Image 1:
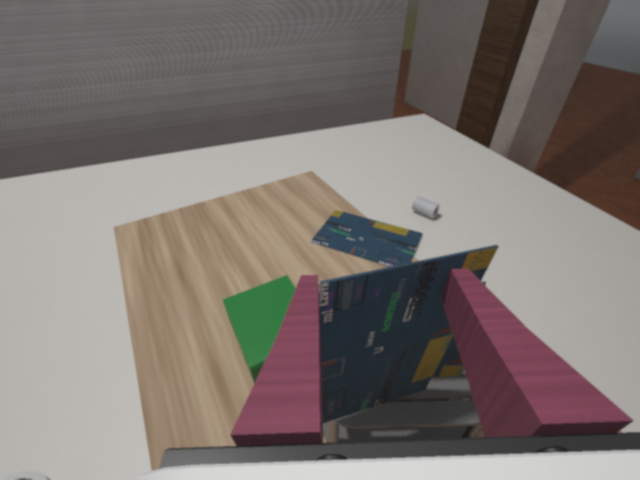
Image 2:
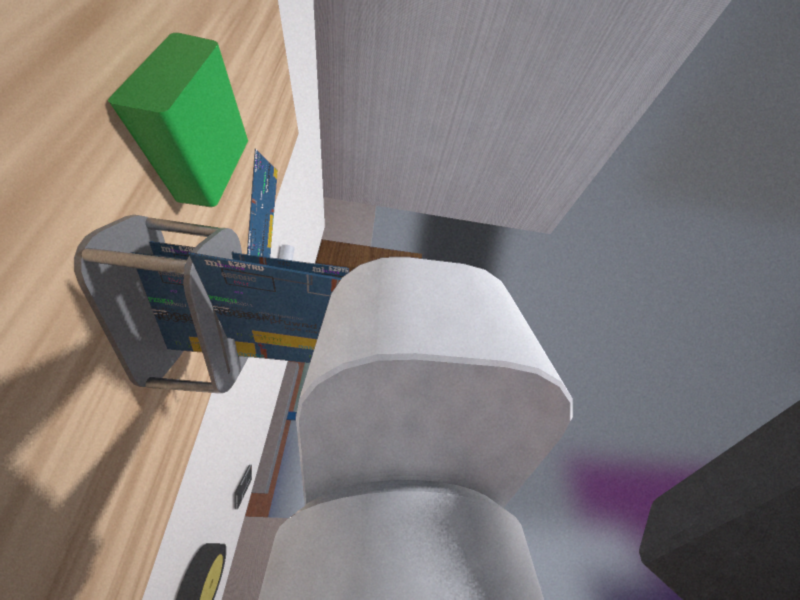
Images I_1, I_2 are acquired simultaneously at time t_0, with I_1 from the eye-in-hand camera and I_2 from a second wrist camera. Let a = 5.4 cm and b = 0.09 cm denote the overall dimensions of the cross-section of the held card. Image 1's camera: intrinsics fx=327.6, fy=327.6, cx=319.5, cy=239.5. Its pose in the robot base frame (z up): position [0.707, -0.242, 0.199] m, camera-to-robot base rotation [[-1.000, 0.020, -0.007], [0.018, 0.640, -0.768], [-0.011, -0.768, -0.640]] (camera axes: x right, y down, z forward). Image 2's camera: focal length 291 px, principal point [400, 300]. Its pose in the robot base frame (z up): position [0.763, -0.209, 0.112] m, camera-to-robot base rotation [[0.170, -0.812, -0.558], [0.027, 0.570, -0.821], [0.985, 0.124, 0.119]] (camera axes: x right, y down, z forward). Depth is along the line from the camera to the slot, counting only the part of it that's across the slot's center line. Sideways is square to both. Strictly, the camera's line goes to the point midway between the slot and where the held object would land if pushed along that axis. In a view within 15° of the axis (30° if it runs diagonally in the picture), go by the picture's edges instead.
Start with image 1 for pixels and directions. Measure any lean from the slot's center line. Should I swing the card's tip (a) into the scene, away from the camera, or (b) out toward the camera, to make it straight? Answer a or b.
a

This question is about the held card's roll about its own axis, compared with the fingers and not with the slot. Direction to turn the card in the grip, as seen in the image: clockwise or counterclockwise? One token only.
clockwise

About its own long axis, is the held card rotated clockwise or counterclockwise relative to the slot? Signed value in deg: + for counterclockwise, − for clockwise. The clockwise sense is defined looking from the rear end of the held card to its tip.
+17

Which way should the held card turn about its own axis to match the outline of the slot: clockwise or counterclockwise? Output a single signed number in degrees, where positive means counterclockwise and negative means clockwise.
-17

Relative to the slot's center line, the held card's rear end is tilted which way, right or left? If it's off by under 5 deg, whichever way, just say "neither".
neither

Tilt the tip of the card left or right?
Right

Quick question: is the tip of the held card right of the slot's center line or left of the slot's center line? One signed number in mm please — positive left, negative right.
+14.6

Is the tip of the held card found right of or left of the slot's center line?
left

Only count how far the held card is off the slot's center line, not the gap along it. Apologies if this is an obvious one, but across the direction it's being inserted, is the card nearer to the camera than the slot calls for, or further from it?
nearer

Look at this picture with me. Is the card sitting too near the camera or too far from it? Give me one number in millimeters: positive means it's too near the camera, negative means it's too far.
+10.9 mm
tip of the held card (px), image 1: [370, 406]
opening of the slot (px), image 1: [409, 399]
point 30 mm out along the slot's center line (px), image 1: [422, 363]
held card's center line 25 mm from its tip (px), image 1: [380, 377]
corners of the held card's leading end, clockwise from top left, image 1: [314, 424], [421, 389], [422, 390], [314, 426]
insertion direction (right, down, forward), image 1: [0.01, 0.77, 0.64]
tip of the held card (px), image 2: [211, 302]
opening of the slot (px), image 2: [219, 330]
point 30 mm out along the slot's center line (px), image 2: [290, 337]
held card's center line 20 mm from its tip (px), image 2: [264, 310]
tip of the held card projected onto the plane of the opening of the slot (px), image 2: [207, 302]
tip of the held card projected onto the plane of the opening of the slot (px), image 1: [370, 408]
